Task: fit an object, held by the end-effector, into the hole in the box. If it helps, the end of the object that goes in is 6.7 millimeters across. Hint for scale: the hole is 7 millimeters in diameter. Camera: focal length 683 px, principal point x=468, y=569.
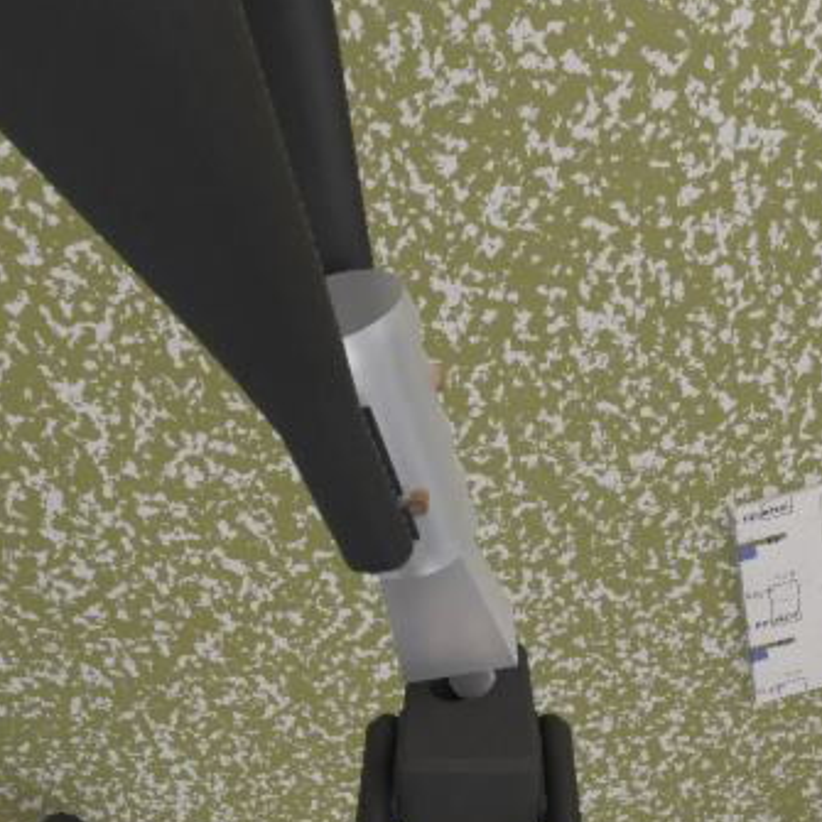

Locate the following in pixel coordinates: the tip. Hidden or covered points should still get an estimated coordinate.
x=473, y=680
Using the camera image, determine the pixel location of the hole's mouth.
x=452, y=687
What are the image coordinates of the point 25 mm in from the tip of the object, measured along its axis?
x=431, y=573
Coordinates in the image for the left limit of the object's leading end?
x=452, y=683
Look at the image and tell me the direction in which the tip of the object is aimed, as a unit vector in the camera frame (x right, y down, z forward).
[0.22, 0.67, 0.71]
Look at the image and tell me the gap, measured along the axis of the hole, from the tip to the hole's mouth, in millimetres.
1.7
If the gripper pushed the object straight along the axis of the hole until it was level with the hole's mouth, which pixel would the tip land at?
x=473, y=689
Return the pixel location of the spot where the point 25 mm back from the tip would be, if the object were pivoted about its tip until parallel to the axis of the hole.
x=474, y=531
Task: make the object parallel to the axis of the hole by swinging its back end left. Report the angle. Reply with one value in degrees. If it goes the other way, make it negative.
-13.0
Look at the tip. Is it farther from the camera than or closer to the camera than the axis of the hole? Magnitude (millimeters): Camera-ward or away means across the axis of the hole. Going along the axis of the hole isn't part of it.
0.5 mm closer
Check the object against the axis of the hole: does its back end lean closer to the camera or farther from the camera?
Closer
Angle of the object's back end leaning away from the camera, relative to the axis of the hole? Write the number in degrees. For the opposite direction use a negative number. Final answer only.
-20.5
